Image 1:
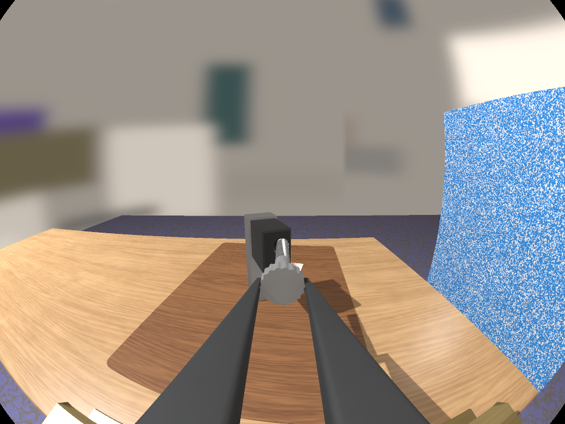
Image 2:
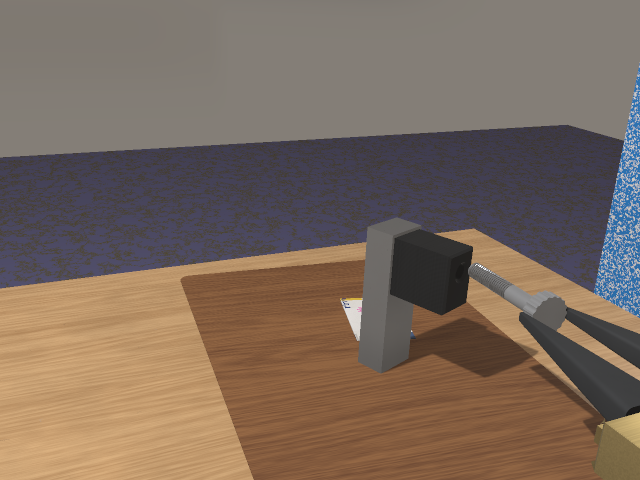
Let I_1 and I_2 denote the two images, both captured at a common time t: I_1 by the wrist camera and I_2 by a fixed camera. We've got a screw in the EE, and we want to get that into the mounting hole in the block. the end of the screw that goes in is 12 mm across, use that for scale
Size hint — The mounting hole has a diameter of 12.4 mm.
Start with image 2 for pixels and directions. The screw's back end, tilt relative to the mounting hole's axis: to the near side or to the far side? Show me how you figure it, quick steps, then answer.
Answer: If it were straight, the screw would be seen about 63° from end-on
It's seen about 44° from end-on
Its back end leans 63 - 44 = 19° to the near side, so its leading end points to the far side
Answer: near side
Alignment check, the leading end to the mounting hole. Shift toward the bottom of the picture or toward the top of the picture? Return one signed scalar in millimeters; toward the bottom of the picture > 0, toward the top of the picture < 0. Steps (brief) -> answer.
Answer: Leading end at [474, 269], mounting hole at [461, 272]
Gap along the axis ≈ 10.7 mm
Pushed straight in, it lands at [461, 265]
Its miss has a component of 6.9 px toward the top of the picture
Scale that way ≈ 1.36 px/mm
Offset = 6.9 / 1.36 = 5.1 mm
Answer: +5.1
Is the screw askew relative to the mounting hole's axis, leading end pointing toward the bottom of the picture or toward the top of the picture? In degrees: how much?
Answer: 9 degrees up
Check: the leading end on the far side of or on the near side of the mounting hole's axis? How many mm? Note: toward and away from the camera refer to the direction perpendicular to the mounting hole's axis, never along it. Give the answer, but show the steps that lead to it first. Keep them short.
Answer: Image 2: leading end at [474, 269], mounting hole at [461, 272]
Image 1: leading end at [282, 243], mounting hole at [279, 245]
Let g be the gap along the axis, d the offset away from image 2's camera, and s the offset downward in image 2
s ≈ -5.1 mm
In image 2 it looks 7.9 mm out along the axis: 0.88 g + 0.47 d = 7.9
In image 1 it looks 0.9 mm out along the axis: 0.49 g + 0.81 d + 0.33 s = 0.9
Solving: g = 10.7 mm, d = -3.3 mm
Answer: 3.3 mm to the near side
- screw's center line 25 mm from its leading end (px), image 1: [282, 254]
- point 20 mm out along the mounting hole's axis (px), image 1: [286, 252]
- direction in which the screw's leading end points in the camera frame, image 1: [0.00, -0.21, 0.98]
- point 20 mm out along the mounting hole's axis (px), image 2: [485, 281]
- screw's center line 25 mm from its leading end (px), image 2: [495, 283]
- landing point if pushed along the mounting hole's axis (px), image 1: [278, 240]
